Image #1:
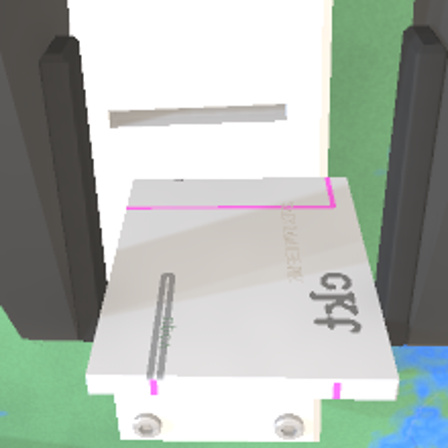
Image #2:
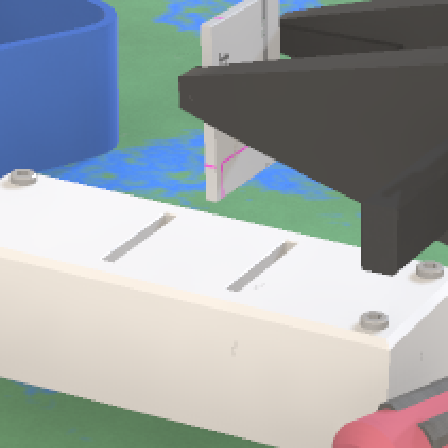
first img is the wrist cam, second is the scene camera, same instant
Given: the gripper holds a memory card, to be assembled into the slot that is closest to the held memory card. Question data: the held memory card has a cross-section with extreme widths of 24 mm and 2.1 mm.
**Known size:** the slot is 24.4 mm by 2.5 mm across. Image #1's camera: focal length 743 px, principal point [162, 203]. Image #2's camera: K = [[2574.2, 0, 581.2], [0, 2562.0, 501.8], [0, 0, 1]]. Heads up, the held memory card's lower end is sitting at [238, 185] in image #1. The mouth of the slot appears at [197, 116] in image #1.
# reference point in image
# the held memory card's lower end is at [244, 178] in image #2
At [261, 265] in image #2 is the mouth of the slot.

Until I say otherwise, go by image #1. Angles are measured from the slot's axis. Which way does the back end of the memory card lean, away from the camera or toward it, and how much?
Away from the camera, 2 degrees.

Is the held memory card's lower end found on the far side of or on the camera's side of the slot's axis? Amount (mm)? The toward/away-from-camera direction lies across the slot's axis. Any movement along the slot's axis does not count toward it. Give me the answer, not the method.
0.2 mm to the far side

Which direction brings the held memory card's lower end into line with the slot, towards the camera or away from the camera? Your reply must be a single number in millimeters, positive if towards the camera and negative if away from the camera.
0.2

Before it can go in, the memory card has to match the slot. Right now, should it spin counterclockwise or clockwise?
counterclockwise

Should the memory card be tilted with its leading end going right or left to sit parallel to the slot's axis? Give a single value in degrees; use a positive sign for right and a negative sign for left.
0

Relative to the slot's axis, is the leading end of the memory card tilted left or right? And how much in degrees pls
0°

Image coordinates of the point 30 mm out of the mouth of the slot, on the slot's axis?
[181, 229]

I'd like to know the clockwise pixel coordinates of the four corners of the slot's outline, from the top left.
[108, 111], [287, 104], [287, 121], [110, 128]

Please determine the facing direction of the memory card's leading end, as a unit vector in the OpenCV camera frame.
[0.08, -0.51, 0.85]

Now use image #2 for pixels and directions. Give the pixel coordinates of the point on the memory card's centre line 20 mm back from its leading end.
[242, 71]

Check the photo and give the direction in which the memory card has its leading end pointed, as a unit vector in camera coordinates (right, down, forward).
[-0.04, 0.87, 0.49]

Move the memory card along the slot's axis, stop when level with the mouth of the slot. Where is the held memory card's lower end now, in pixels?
[243, 275]

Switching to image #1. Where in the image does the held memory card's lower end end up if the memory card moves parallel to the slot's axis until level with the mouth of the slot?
[238, 120]

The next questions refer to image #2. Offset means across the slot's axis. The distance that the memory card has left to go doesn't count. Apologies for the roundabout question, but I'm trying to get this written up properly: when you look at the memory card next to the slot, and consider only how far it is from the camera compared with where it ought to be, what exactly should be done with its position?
Move it farther from the camera
